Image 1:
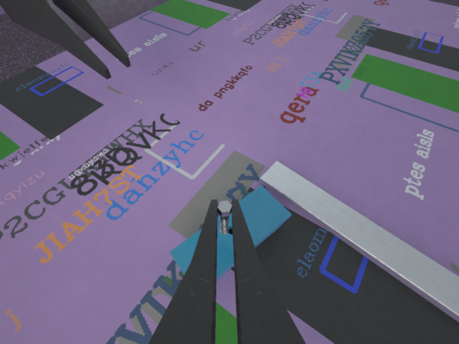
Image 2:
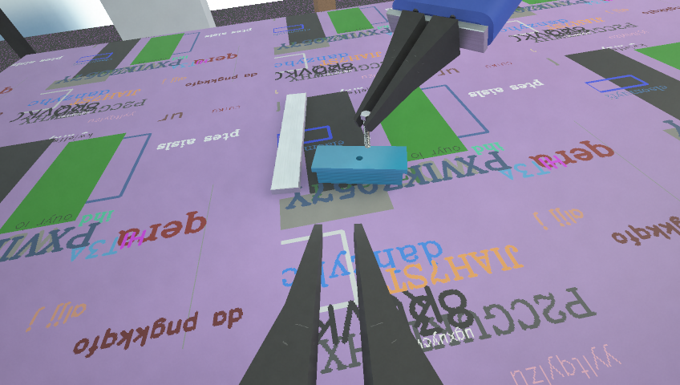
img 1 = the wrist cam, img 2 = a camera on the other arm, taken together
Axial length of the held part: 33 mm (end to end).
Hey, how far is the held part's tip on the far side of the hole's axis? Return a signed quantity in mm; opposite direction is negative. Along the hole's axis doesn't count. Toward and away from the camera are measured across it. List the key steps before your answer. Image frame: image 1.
Image 1: bottom at (224,231), hole at (231,230)
Image 2: bottom at (367,146), hole at (359,158)
Let g be the gap along the axis, d the offset away from image 1's camera, and s the offset to the right in image 1
s ≈ -5.0 mm
In image 1 it looks -1.0 mm out along the axis: 0.37 g + 0.93 d + 0.04 s = -1.0
In image 2 it looks 9.7 mm out along the axis: 0.77 g - 0.44 d + 0.46 s = 9.7
Solving: g = 12.3 mm, d = -5.8 mm
Answer: -5.8
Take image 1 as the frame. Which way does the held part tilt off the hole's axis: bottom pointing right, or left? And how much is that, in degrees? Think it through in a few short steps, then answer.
Bottom at (224,231)
30 mm back along its center line: (224,209)
If it were straight, that would be at (223,210)
The difference has a component of 1.0 px right
At about 1.84 px/mm, that's 1.0 / 1.84 = 0.5 mm
Its top leans asin(0.5 / 30) = 1° that way, so its bottom points left
Answer: Left, 1°
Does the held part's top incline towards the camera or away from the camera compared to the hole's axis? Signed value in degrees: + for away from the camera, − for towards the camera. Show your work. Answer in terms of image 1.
If it were straight, the held part would be seen about 21° from end-on
It's seen about 23° from end-on
Its top leans 23 - 21 = 2° away from the camera, so its bottom points towards the camera
Answer: 2
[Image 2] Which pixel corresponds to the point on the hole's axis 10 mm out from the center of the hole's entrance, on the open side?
(358,149)
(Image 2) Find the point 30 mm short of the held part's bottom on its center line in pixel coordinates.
(365,116)
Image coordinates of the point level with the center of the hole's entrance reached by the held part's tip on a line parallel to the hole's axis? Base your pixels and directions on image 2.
(367,157)
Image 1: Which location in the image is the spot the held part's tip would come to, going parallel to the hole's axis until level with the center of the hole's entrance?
(224,237)
